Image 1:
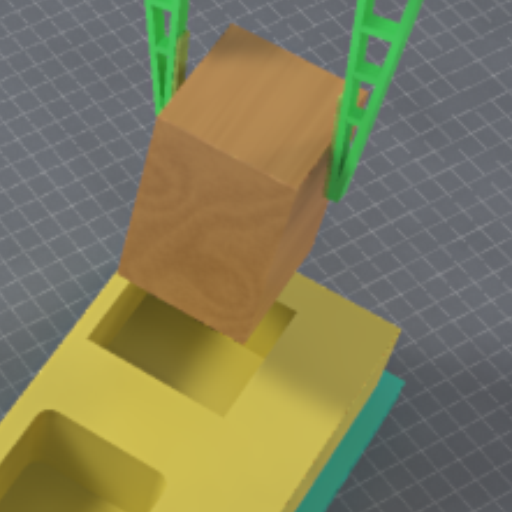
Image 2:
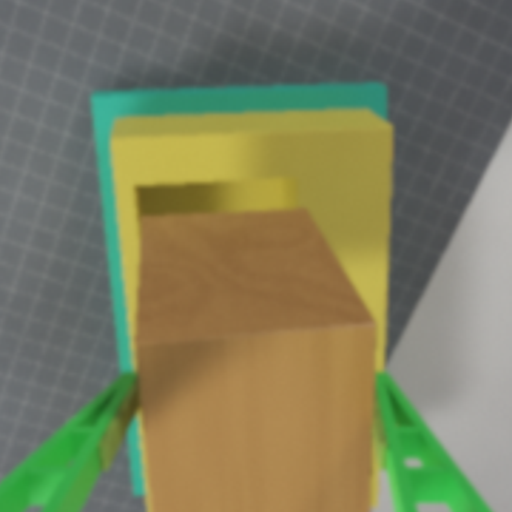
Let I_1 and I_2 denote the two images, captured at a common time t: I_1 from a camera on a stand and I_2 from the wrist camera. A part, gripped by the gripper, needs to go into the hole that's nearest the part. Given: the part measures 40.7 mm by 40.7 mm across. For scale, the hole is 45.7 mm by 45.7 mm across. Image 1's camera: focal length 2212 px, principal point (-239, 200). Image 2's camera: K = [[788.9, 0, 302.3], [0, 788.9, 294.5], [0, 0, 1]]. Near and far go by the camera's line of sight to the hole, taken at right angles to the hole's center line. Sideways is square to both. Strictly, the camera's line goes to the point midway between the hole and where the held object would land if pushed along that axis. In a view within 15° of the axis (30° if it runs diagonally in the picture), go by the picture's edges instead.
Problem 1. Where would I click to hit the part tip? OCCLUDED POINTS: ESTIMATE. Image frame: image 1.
(214, 262)

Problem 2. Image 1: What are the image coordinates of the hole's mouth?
(192, 325)

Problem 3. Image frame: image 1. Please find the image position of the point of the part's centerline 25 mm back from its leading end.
(230, 209)

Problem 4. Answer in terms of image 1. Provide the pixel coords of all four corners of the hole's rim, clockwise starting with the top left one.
(163, 237), (297, 311), (223, 418), (86, 338)

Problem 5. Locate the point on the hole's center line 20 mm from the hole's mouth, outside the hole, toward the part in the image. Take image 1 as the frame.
(204, 286)

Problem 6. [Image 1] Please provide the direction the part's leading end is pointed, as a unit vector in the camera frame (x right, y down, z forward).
[-0.02, 0.61, 0.79]

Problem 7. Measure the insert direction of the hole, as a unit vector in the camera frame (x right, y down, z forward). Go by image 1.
[-0.02, 0.61, 0.79]

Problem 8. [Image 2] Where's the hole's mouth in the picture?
(220, 257)

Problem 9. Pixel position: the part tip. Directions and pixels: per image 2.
(228, 287)

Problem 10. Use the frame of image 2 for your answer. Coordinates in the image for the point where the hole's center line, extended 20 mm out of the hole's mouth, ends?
(226, 282)

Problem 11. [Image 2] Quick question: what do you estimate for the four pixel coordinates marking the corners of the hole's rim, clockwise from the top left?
(133, 185), (297, 177), (298, 322), (147, 334)

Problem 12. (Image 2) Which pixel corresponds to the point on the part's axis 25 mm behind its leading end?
(237, 328)

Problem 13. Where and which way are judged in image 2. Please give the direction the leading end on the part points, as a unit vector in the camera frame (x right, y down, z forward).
[-0.17, -0.38, 0.91]

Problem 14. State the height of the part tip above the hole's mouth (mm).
28.9

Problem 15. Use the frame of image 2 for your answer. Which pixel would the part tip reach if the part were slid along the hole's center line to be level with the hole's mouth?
(220, 250)

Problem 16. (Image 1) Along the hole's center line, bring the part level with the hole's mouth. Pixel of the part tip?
(196, 320)

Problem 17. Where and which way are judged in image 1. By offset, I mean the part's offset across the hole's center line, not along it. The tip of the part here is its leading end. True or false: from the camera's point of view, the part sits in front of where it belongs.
False

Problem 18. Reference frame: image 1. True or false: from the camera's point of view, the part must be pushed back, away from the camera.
False

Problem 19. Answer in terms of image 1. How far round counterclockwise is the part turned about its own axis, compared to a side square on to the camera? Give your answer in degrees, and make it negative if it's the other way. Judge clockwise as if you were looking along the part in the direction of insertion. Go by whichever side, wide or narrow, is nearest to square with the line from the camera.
-15

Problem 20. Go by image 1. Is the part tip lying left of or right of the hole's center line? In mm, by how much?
0.6 mm right

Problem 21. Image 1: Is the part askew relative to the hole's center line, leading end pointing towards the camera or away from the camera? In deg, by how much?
0 degrees

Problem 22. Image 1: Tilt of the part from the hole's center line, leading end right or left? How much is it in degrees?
0 degrees
